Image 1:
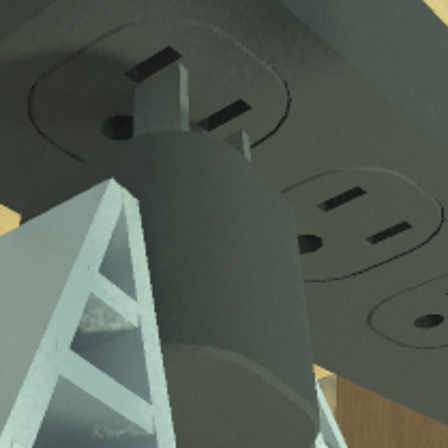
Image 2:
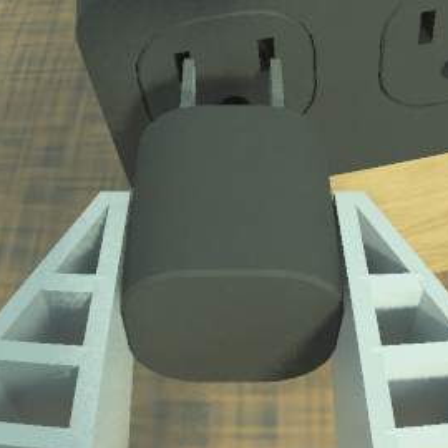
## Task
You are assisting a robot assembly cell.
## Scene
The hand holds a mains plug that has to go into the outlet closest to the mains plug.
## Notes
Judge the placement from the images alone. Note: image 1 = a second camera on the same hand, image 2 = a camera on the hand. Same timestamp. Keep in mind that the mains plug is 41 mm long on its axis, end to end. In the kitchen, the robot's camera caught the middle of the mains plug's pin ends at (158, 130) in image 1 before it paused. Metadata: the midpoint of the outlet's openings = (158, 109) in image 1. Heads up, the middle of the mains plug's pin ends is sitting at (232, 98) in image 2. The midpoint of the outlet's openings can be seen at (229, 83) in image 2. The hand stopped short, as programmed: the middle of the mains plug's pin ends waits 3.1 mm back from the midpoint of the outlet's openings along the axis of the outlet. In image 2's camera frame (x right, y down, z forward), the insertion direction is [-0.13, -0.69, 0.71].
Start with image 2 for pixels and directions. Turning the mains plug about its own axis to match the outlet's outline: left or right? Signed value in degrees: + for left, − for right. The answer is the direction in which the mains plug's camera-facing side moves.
6

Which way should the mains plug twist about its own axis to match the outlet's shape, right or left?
left

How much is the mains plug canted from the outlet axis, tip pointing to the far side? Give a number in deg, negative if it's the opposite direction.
7

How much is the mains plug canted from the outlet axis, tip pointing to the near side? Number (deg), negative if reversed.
-7

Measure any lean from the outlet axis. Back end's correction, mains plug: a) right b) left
a

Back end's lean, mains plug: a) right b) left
b
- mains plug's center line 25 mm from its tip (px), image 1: (157, 298)
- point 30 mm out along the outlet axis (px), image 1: (154, 336)
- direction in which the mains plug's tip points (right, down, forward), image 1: [0.00, -0.61, 0.79]
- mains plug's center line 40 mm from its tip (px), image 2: (232, 327)
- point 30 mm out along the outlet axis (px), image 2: (258, 250)
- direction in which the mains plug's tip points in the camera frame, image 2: [0.00, -0.61, 0.79]
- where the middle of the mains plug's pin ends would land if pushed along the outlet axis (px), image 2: (229, 83)
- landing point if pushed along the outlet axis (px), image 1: (158, 109)
